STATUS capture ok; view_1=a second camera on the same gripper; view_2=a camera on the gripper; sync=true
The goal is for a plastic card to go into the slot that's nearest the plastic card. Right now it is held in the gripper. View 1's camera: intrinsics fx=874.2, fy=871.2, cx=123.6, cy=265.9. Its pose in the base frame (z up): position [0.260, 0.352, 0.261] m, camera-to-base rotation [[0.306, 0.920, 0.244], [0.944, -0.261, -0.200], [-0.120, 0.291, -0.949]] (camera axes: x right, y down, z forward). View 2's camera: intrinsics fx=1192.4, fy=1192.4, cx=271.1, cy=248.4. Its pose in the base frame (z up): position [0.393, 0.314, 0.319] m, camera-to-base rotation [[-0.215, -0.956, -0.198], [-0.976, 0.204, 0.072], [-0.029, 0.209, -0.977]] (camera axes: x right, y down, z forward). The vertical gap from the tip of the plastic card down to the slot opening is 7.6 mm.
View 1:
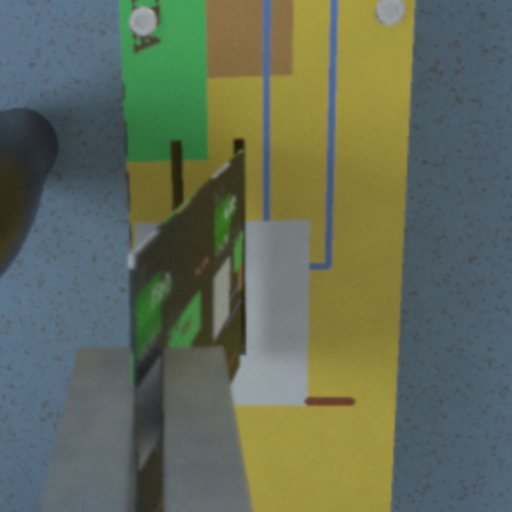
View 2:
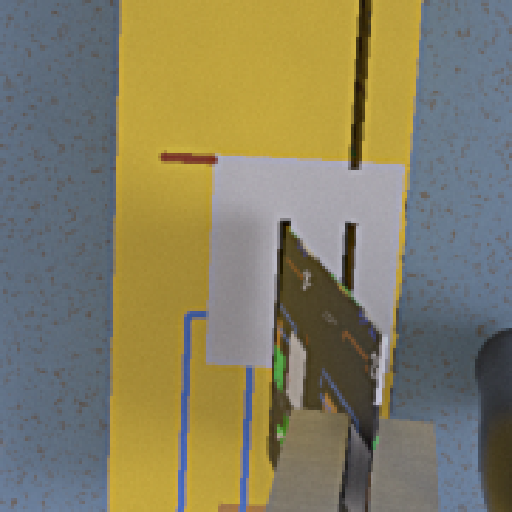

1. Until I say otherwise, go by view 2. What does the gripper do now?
Swing the plastic card's rear end 11° to the left, pivoting on its leading end. Then guide it straight in.
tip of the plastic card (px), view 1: (240, 261)
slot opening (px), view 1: (240, 250)
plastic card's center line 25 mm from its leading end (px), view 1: (218, 295)
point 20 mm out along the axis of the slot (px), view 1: (240, 275)
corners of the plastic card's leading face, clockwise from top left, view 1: (240, 155), (244, 155), (240, 360), (236, 359)
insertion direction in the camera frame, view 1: [0.12, -0.29, 0.95]
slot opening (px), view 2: (279, 336)
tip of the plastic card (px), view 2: (278, 343)
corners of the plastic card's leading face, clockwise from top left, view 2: (285, 233), (289, 233), (271, 450), (267, 450)
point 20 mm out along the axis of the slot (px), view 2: (277, 362)
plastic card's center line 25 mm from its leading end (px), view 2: (298, 378)
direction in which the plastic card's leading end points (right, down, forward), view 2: [-0.16, -0.21, 0.96]
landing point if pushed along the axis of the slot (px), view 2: (279, 334)
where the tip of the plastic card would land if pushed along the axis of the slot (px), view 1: (240, 252)
